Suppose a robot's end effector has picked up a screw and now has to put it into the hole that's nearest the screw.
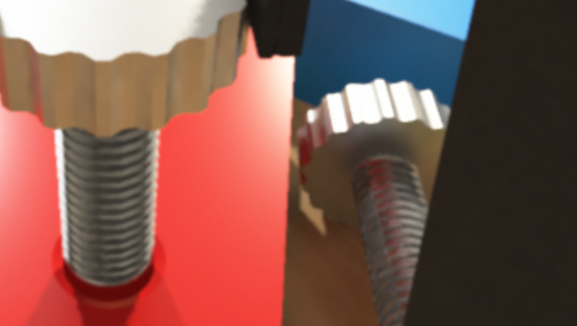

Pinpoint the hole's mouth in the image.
(108, 258)
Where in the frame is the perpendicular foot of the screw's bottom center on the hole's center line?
(108, 249)
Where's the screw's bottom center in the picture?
(108, 249)
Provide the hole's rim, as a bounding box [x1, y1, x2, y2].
[63, 222, 154, 297]
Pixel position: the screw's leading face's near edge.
(108, 286)
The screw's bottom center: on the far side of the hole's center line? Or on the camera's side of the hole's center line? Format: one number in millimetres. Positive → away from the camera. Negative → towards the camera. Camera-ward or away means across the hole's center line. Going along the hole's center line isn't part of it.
0
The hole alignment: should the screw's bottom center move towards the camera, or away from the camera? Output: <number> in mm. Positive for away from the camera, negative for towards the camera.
0
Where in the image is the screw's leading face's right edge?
(149, 249)
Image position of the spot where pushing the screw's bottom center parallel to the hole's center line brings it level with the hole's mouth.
(108, 258)
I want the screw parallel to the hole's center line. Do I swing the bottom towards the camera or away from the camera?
Towards
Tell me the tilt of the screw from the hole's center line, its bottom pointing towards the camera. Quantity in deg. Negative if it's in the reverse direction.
-4
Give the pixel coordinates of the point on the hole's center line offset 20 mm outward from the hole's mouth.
(109, 179)
